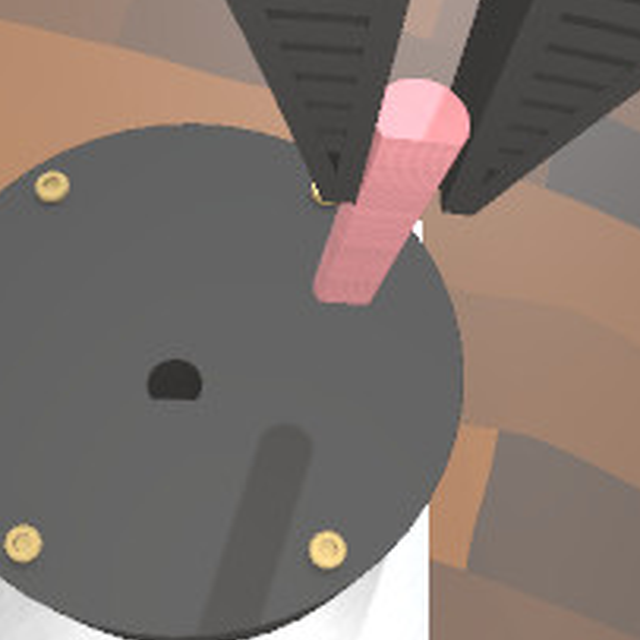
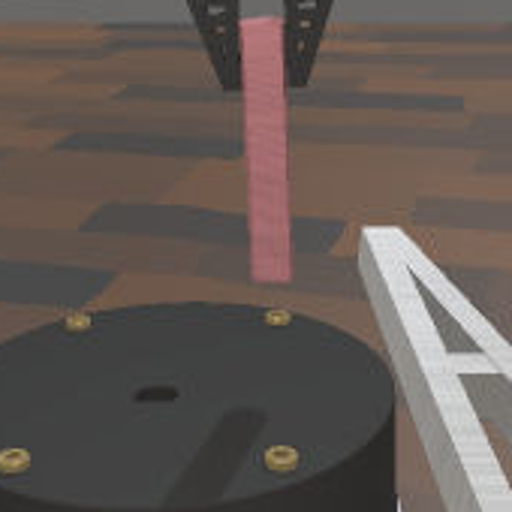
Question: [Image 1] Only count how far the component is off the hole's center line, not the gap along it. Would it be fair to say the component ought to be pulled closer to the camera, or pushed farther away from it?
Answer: pulled

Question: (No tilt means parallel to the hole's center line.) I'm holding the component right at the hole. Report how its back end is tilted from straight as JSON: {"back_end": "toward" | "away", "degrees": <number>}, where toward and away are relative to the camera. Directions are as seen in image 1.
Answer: {"back_end": "toward", "degrees": 8}

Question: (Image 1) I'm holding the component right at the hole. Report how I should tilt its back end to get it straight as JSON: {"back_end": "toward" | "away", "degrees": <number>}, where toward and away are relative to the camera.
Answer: {"back_end": "away", "degrees": 8}

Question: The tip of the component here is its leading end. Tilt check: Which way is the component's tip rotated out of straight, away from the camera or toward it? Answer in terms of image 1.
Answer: The tip is rotated 8° away from the camera.

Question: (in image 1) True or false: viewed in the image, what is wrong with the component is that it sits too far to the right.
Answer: True

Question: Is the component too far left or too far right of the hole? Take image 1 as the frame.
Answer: right

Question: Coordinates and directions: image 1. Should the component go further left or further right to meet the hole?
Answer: left
